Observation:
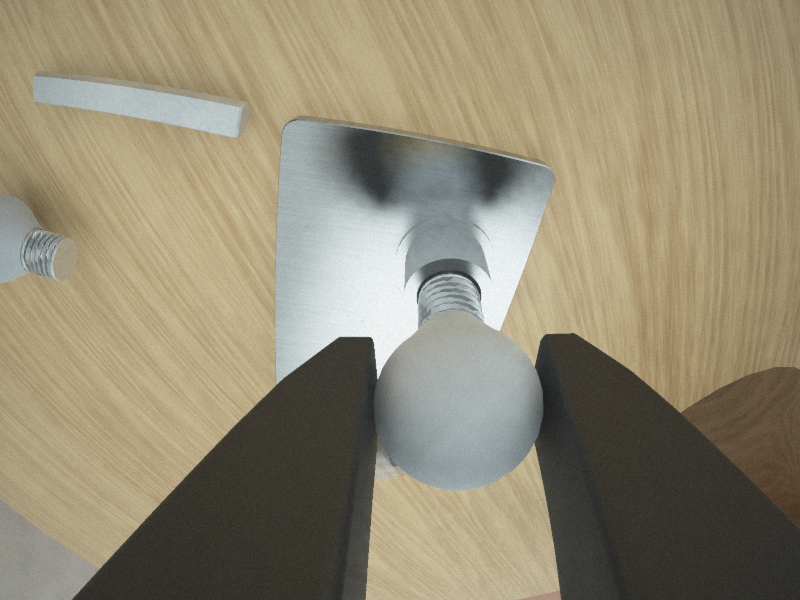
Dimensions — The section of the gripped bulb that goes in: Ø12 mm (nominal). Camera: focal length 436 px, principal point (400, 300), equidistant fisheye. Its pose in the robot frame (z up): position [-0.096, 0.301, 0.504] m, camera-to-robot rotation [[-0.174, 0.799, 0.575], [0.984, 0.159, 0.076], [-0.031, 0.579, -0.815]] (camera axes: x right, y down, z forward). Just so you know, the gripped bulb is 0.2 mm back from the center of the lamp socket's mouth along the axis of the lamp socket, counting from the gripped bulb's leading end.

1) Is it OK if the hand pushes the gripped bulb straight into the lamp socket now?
Yes. It's lined up and straight, so push it straight in.
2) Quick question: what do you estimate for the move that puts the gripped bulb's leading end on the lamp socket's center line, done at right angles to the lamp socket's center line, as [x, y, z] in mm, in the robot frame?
[0.0, 0.1, 0.0]
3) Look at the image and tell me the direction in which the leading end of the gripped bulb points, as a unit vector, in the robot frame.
[-0.01, 0.00, -1.00]
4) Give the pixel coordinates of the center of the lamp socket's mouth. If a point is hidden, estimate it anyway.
(449, 297)
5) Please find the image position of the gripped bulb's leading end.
(448, 298)
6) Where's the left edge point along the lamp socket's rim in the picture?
(416, 301)
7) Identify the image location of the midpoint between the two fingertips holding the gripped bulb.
(456, 374)
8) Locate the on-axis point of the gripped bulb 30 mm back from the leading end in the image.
(459, 424)
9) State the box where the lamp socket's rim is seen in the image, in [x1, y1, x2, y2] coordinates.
[416, 269, 481, 323]
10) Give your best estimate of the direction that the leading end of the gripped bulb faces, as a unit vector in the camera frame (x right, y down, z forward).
[0.03, -0.59, 0.81]
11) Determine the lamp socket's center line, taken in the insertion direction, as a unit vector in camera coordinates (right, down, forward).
[0.03, -0.58, 0.81]
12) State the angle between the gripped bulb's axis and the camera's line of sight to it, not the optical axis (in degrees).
36°
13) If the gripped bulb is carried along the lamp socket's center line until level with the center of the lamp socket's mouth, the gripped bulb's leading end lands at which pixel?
(448, 297)
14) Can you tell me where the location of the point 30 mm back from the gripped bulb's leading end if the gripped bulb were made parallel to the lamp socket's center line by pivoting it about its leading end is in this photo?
(460, 422)
